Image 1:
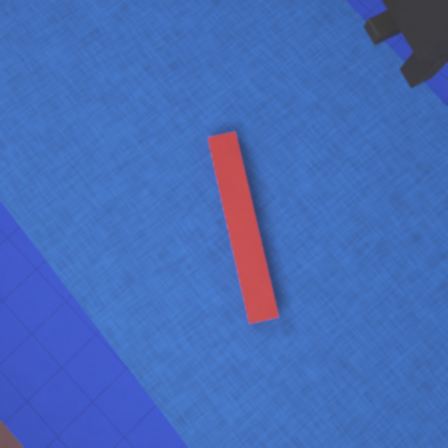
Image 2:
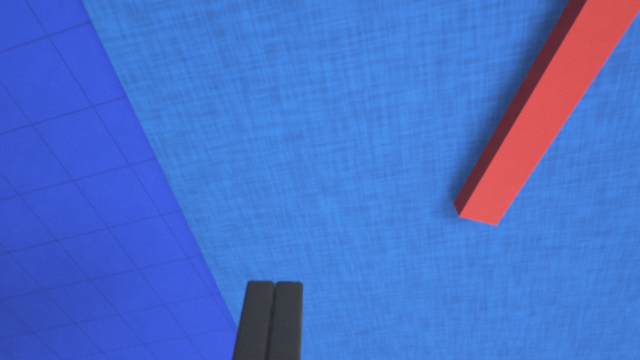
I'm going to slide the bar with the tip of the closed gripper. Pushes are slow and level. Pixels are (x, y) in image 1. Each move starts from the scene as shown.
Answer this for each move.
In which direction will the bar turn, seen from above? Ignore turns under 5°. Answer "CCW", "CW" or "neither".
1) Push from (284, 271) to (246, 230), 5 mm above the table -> CW
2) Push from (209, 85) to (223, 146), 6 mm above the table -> neither
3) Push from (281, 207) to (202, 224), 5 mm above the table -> CCW
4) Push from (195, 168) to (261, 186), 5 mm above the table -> CW
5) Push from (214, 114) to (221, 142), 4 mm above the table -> neither
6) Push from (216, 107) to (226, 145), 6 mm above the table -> neither
